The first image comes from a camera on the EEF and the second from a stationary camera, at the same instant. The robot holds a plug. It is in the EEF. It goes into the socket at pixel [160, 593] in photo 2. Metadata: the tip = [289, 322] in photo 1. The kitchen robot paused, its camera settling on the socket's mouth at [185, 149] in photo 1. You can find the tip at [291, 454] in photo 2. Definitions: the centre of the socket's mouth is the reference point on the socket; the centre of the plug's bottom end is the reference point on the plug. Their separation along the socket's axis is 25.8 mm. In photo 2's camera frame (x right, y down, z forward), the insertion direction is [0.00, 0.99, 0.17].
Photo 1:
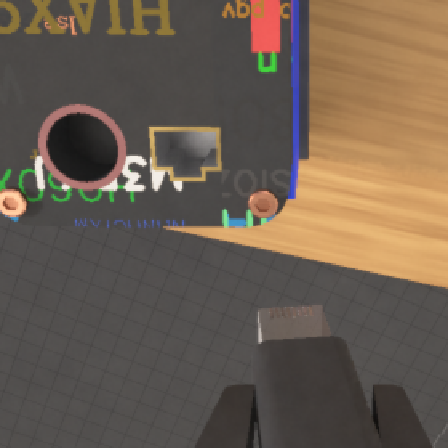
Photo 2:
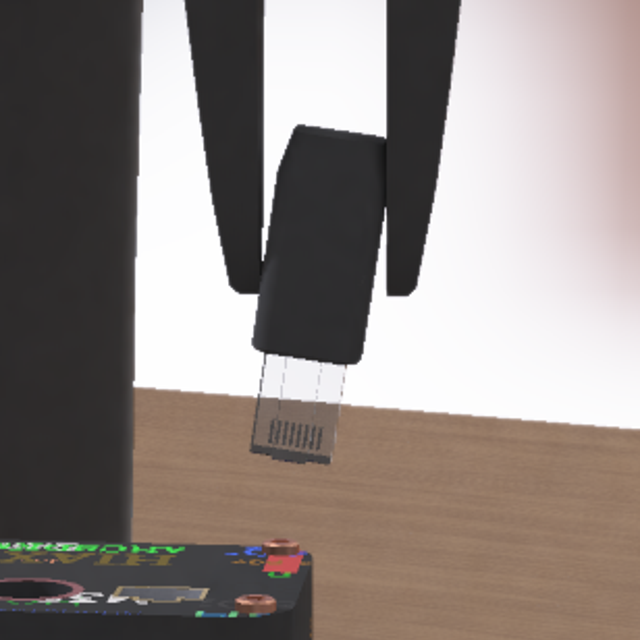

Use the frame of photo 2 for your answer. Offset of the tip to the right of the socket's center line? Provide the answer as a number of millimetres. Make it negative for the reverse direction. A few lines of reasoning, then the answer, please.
Tip at [291, 454], socket at [160, 593]
Gap along the axis ≈ 25.8 mm
Pushed straight in, it lands at [289, 630]
Its miss has a component of 129.1 px to the right
Scale that way ≈ 6.78 px/mm
Offset = 129.1 / 6.78 = 19.0 mm
So: 19.0

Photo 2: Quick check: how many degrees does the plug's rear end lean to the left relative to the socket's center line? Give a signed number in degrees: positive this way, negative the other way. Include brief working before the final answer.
Tip at [291, 454]
30 mm back along its center line: [322, 250]
If it were straight, that would be at [293, 246]
The difference has a component of 29.1 px to the right
At about 7.08 px/mm, that's 29.1 / 7.08 = 4.1 mm
Its rear end leans asin(4.1 / 30) = 8° that way, so its tip points to the left
So: -8

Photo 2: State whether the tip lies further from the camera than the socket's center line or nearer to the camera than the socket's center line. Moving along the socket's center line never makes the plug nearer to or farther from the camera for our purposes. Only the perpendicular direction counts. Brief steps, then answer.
Photo 2: tip at [291, 454], socket at [160, 593]
Photo 1: tip at [289, 322], socket at [185, 149]
Let g be the gap along the axis, d the offset away from photo 2's camera, and s the offset to the right in photo 2
s ≈ 19.1 mm
In photo 2 it looks 19.9 mm out along the axis: 0.98 g + 0.2 d = 19.9
In photo 1 it looks 15.6 mm out along the axis: 0.29 g - 0.73 d - 0.62 s = 15.6
Solving: g = 25.9 mm, d = -27.3 mm
So: nearer

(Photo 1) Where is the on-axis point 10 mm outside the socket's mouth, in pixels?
[177, 162]

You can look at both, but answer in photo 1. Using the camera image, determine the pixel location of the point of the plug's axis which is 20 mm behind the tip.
[303, 384]

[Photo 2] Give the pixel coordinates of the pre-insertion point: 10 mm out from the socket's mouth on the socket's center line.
[160, 528]

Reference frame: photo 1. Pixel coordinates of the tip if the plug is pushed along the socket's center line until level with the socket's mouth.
[293, 266]

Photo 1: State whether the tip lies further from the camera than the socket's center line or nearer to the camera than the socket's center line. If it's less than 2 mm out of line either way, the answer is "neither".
further

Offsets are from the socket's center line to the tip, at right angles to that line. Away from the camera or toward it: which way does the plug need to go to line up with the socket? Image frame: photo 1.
toward
